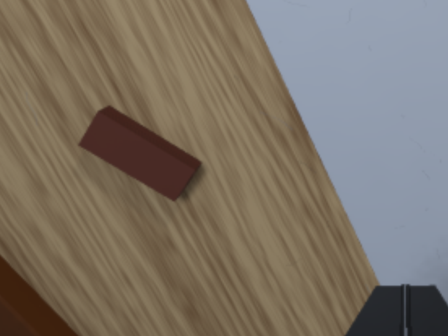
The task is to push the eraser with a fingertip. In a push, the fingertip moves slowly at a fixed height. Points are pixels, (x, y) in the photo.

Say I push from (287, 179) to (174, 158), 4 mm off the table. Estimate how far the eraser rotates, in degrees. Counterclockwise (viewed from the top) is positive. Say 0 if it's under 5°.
0
